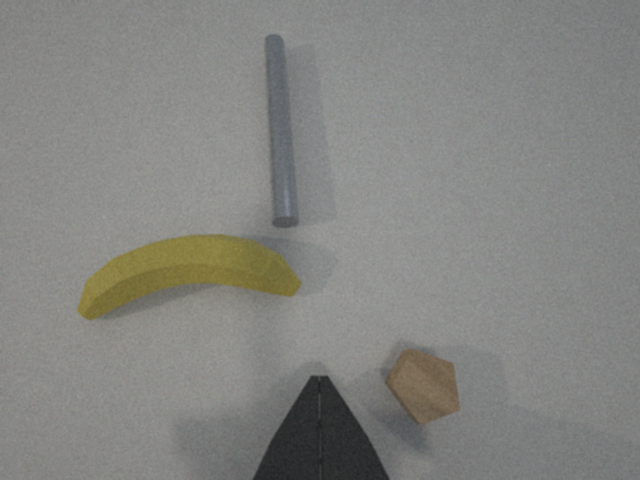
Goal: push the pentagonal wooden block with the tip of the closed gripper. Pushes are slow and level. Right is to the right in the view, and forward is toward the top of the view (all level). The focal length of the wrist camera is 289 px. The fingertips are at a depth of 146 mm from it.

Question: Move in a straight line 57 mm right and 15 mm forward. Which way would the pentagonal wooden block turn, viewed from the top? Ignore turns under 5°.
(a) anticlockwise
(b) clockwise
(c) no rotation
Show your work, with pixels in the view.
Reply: The push goes from [319, 383] to [427, 351].
In the view, it goes mostly right.
The center of mass is at [421, 383].
The push's line passes above the center of mass.
Pushing right, above the center of mass, turns it clockwise.
Answer: b

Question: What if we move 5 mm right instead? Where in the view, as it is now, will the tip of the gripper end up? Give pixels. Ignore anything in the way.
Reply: [329, 383]
